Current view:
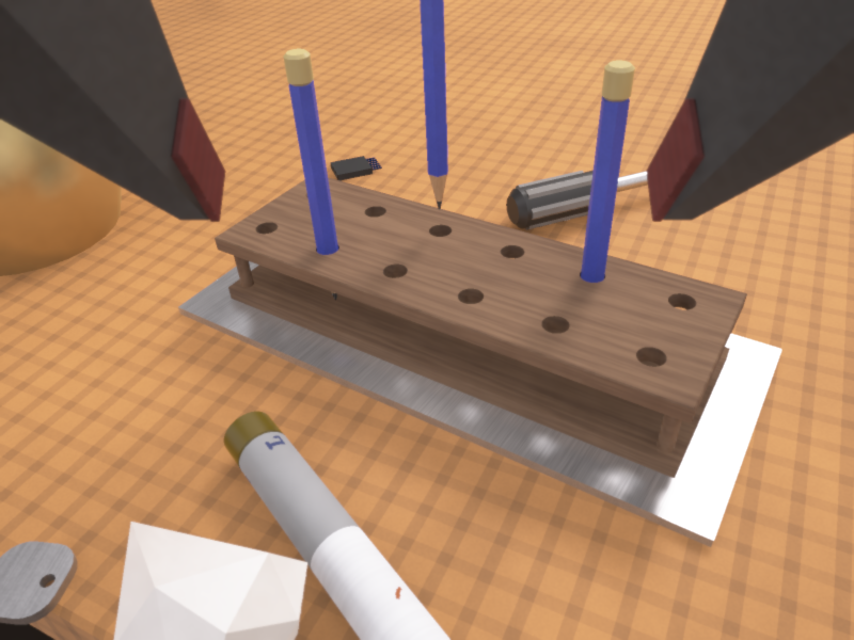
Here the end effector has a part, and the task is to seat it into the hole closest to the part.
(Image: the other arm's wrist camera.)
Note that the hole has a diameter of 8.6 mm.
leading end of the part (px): (439, 208)
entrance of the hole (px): (440, 230)
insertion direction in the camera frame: [0.04, 0.77, 0.63]
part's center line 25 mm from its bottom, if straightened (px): (437, 145)
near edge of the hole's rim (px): (440, 236)
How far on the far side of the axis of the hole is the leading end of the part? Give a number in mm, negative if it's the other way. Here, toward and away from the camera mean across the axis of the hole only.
0.1
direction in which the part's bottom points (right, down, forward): [0.04, 0.77, 0.63]
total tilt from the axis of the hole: 0°
